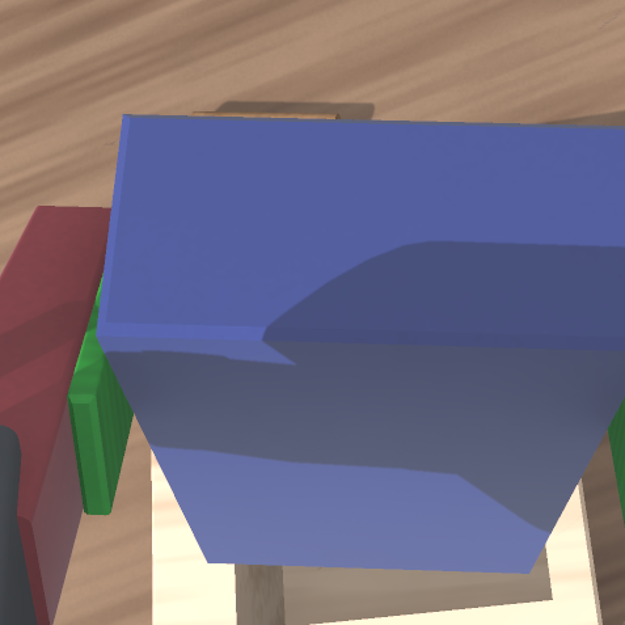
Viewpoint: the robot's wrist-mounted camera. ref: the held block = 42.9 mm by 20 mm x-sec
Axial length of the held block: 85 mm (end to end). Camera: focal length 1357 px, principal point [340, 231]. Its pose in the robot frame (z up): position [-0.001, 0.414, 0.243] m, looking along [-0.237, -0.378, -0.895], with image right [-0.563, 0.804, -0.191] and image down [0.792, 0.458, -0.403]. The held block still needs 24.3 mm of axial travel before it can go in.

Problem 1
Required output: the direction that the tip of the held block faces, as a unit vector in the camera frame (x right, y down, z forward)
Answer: [0.02, 0.43, 0.90]
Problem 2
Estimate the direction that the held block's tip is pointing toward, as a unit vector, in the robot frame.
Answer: [0.12, -0.13, -0.98]
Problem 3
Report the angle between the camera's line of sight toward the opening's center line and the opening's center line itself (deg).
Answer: 15°
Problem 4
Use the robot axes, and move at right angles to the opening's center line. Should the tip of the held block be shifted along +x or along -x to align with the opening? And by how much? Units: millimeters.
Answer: +x, 1.0 mm
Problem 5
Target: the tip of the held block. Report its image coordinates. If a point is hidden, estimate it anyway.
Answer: [369, 496]
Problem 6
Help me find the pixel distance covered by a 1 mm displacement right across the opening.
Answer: 6.5
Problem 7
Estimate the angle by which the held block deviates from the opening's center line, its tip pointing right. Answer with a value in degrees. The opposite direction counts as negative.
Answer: -10
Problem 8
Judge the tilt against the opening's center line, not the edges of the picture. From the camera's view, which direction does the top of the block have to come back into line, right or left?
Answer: Left
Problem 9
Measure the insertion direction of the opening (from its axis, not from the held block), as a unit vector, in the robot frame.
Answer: [0.00, 0.00, -1.00]
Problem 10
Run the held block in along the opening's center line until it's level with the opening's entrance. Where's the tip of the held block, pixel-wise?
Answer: [397, 532]
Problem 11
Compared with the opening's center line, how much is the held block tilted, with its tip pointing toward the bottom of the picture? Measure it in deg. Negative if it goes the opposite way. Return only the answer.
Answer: 1
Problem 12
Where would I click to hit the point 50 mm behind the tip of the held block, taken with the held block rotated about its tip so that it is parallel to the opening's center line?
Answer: [287, 385]
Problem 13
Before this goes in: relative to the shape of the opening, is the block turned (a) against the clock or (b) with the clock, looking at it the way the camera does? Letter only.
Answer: b
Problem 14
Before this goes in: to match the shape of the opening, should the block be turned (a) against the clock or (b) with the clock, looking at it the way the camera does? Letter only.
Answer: a
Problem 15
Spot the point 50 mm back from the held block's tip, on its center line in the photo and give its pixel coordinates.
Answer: [371, 372]
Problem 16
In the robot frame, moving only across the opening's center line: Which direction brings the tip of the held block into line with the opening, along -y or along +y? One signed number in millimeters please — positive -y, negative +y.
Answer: 1.5
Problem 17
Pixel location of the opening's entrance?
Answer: [385, 532]
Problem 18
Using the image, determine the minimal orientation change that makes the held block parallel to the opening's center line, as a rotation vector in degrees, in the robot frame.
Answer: [8, 7, 0]
